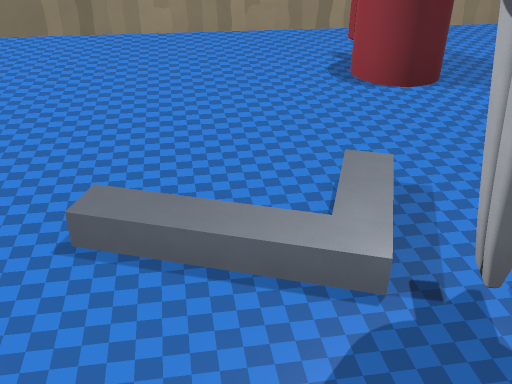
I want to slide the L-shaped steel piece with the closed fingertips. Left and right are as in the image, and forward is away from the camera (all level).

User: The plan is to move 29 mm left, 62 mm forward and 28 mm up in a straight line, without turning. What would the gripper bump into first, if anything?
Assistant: Nothing
